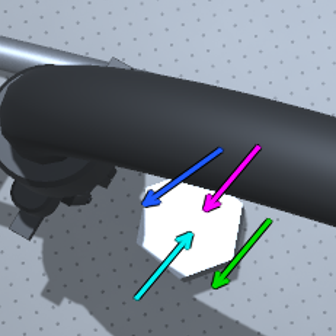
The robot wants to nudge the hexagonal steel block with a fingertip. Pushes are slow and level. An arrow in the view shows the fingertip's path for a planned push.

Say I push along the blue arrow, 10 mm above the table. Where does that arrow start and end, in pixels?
From (220, 149) to (145, 203)

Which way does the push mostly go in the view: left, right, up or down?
left

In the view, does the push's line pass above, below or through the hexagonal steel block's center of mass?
Above it

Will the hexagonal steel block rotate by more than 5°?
Yes
